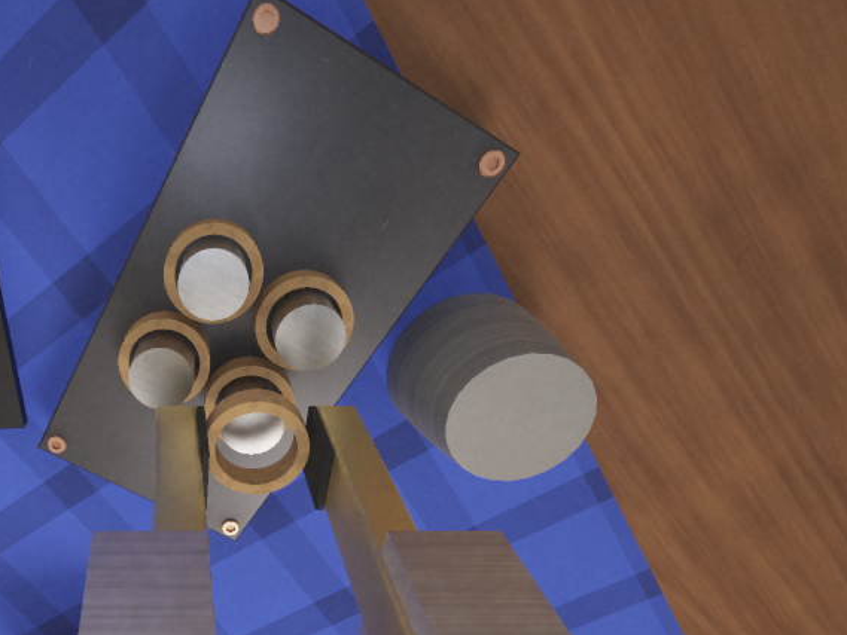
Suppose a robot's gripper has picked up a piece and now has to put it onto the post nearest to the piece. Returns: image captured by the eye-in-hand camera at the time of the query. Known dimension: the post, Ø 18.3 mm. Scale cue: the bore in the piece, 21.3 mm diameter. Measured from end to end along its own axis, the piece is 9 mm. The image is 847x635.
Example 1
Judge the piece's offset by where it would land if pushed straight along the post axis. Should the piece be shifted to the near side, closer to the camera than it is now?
No
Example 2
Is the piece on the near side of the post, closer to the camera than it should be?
Yes
